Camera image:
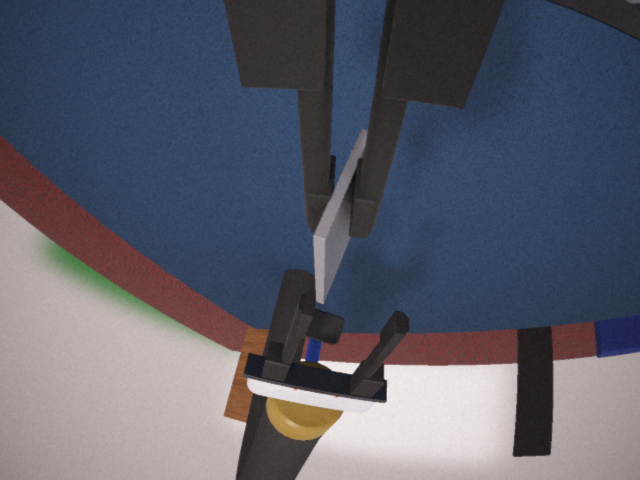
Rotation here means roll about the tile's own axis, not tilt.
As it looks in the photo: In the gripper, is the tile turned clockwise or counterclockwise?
clockwise

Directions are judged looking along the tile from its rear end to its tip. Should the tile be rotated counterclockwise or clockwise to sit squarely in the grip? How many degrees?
counterclockwise, 15°

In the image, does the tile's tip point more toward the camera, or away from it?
away

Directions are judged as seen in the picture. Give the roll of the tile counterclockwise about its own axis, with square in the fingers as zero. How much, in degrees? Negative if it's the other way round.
-15

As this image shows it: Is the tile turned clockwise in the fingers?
yes
